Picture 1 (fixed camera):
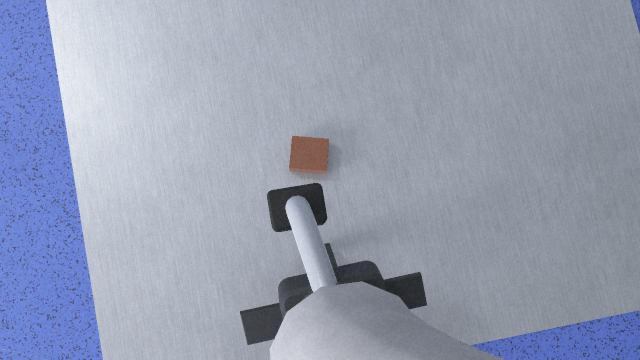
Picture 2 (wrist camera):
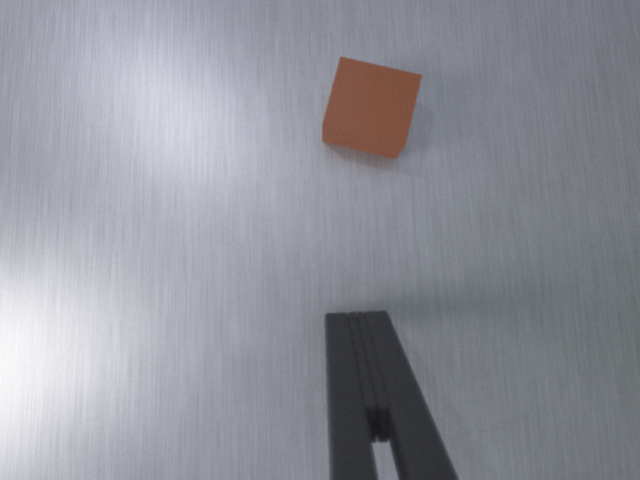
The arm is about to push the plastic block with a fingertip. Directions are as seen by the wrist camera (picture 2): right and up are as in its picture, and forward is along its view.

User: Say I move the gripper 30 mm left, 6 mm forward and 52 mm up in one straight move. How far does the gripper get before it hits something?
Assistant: All the way

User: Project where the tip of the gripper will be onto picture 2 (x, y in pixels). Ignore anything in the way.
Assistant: (259, 157)

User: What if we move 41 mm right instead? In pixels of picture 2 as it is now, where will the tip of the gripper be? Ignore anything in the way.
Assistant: (491, 324)
